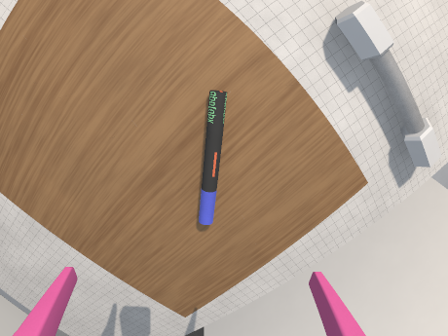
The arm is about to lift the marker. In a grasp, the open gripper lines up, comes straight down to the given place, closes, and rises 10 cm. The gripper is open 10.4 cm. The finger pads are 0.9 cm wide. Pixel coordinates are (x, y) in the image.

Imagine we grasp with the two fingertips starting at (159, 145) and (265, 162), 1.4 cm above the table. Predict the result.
It slips out of the fingers as they lift.
